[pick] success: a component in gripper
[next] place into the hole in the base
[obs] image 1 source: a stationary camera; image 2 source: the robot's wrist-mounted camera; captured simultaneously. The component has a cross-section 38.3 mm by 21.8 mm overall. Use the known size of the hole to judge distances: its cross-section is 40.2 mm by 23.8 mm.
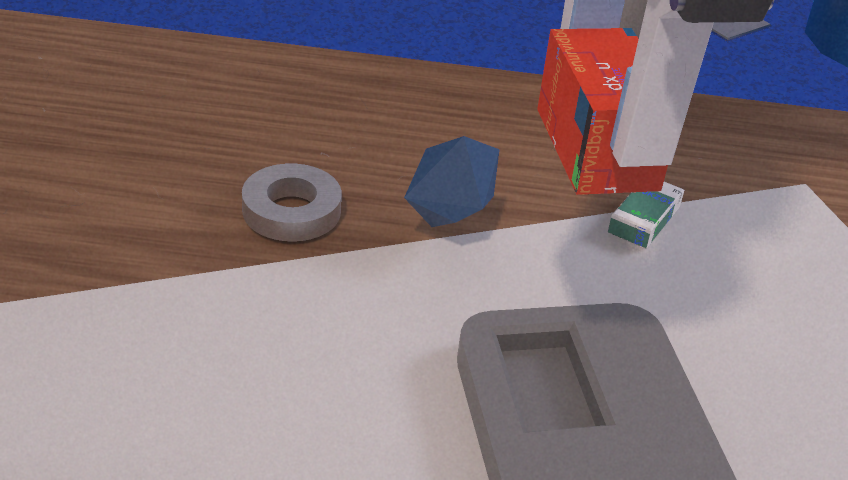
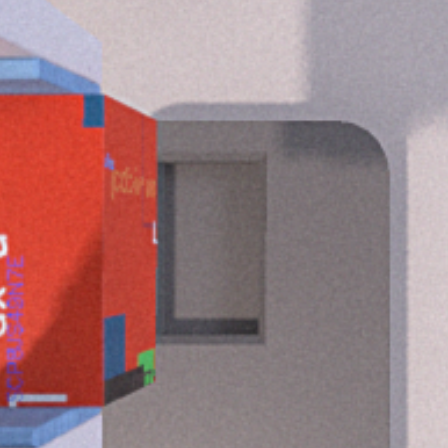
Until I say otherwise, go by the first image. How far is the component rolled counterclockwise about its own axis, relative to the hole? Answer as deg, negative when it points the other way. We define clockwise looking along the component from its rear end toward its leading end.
0
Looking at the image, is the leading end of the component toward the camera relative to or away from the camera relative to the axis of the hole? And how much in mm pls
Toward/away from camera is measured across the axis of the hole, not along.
toward, 1 mm
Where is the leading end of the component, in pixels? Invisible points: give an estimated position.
(596, 148)
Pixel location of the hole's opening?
(550, 373)
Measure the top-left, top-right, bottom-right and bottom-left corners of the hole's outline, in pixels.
(497, 330), (569, 325), (607, 420), (528, 426)
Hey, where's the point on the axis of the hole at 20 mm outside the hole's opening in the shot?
(560, 325)
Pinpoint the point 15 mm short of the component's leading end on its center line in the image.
(607, 98)
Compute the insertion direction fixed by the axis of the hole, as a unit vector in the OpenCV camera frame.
[-0.08, 0.78, 0.62]
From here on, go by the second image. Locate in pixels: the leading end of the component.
(81, 250)
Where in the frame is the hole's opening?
(205, 248)
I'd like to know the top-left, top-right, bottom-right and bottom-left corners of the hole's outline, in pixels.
(154, 160), (257, 160), (257, 335), (153, 335)
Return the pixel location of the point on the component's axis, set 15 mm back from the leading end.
(43, 250)
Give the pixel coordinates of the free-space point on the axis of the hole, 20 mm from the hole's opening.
(185, 248)
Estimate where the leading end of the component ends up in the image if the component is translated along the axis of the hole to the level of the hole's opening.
(204, 250)
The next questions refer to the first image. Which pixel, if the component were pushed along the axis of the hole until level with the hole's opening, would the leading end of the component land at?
(549, 374)
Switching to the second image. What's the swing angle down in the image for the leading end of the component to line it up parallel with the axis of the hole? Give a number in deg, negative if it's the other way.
0
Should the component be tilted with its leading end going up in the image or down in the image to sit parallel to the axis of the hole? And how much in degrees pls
0°
